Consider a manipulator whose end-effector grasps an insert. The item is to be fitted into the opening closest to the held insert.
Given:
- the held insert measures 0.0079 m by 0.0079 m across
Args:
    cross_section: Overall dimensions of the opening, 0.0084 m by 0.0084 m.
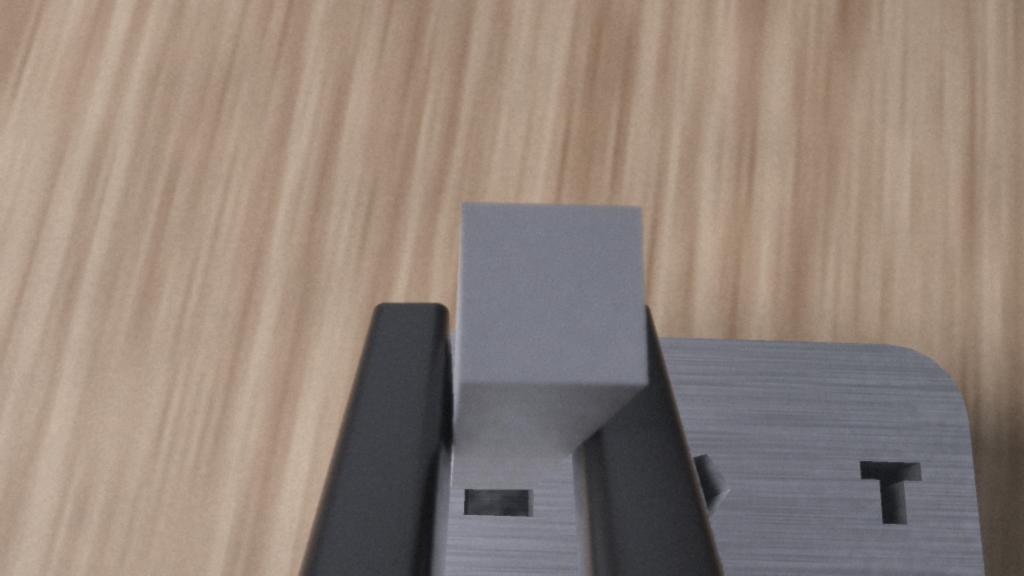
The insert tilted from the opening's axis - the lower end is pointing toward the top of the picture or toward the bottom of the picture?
Up
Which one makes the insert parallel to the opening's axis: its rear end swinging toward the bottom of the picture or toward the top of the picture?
Up
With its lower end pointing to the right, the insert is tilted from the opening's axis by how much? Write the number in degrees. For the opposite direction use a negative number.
-2
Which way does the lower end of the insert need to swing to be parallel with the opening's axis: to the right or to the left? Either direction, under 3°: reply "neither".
neither
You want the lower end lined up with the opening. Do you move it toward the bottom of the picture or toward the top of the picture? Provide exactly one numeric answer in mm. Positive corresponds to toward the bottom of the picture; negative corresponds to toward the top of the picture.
0.0
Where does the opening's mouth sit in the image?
(499, 480)
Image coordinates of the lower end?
(491, 448)
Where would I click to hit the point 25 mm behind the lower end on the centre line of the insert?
(505, 413)
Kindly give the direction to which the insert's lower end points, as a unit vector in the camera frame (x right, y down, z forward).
[-0.06, 0.26, 0.96]
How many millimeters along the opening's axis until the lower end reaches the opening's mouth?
Can't tell exactly when looking along the axis: about 14 to 28 mm. A side view would settle it.
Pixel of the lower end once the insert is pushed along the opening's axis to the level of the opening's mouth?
(491, 480)
